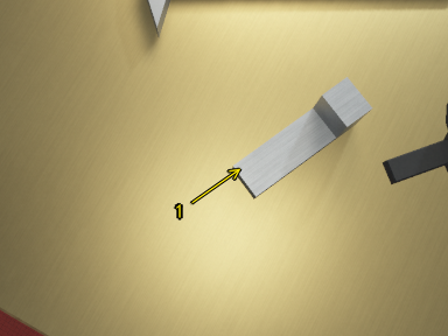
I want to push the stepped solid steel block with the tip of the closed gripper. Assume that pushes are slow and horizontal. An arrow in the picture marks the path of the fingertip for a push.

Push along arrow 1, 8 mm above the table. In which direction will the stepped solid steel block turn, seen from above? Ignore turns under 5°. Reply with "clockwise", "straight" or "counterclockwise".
straight
